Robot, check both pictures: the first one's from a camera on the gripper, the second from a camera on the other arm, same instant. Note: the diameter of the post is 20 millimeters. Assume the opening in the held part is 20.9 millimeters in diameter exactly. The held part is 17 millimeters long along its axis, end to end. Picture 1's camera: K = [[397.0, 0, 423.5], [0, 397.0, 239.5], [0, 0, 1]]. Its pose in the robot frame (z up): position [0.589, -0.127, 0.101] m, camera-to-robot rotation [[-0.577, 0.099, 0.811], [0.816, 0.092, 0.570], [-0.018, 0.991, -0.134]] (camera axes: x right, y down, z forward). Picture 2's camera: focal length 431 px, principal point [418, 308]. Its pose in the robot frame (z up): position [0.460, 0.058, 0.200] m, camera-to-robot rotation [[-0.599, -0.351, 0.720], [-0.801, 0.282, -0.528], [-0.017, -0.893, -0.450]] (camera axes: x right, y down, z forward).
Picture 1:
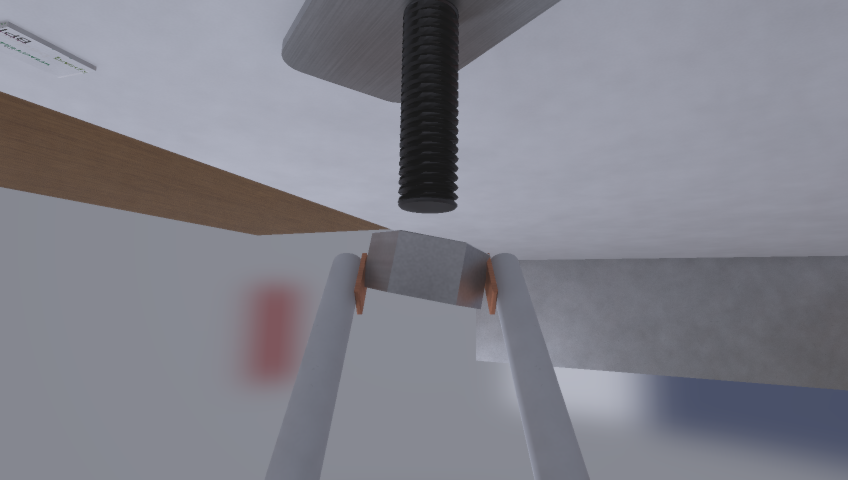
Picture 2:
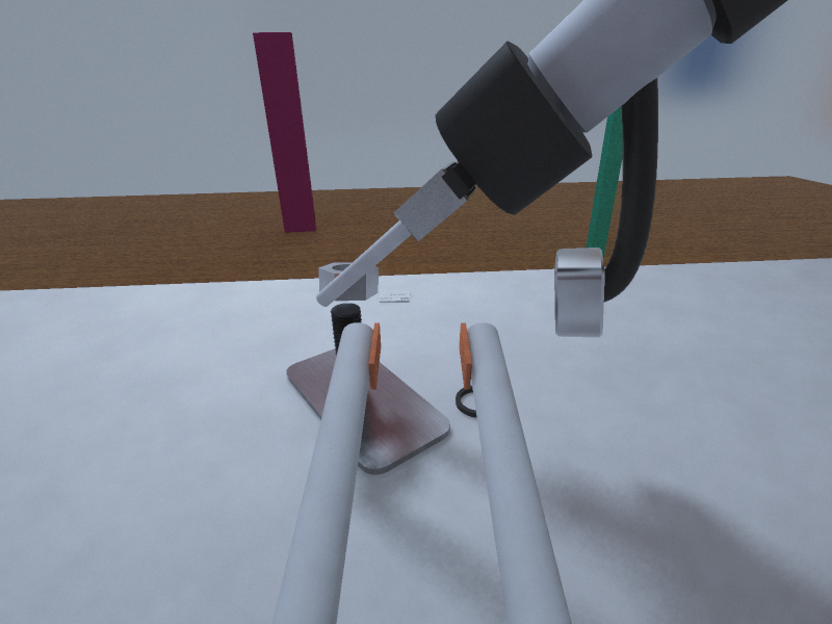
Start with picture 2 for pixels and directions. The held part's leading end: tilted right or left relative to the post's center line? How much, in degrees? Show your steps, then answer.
Leading end at [349, 293]
10 mm back along its center line: [349, 278]
If it were straight, that would be at [347, 279]
The difference has a component of 1.3 px right
At about 1.61 px/mm, that's 1.3 / 1.61 = 0.8 mm
Its tail end leans asin(0.8 / 10) = 5° that way, so its leading end points left
Answer: Left, 5°
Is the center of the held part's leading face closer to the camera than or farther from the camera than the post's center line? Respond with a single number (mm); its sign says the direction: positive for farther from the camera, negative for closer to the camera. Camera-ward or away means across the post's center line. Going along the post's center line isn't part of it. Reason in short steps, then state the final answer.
Picture 2: leading end at [349, 293], post at [345, 308]
Picture 1: leading end at [431, 243], post at [427, 207]
Let g be the gap along the axis, d the offset away from picture 2's camera, and s the offset to the right in picture 2
s ≈ 3.4 mm
In picture 2 it looks 9.4 mm out along the axis: 0.9 g + 0.44 d = 9.4
In picture 1 it looks 1.3 mm across the axis (right is positive): -0.88 d - 0.48 s = 1.3
Solving: g = 12.1 mm, d = -3.3 mm
Answer: -3.3
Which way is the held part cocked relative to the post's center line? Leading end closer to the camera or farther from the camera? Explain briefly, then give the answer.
If it were straight, the held part would be seen about 66° from end-on
It's seen about 74° from end-on
Its tail end leans 74 - 66 = 8° farther from the camera, so its leading end points closer to the camera
Answer: Closer
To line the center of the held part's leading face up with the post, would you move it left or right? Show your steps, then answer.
Leading end at [349, 293], post at [345, 308]
Gap along the axis ≈ 12.1 mm
Pushed straight on, it lands at [350, 310]
Its miss has a component of 5.2 px right
Scale that way ≈ 1.55 px/mm
Offset = 5.2 / 1.55 = 3.4 mm
Answer: Left
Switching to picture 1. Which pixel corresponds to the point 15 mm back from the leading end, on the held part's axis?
[422, 291]
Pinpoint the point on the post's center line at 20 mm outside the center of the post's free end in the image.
[426, 269]
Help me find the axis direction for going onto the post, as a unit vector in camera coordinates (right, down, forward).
[0.02, -0.99, 0.13]
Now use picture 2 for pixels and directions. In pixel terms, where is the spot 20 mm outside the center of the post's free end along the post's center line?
[342, 280]
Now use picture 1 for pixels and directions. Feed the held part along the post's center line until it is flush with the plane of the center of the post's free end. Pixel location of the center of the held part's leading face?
[431, 204]
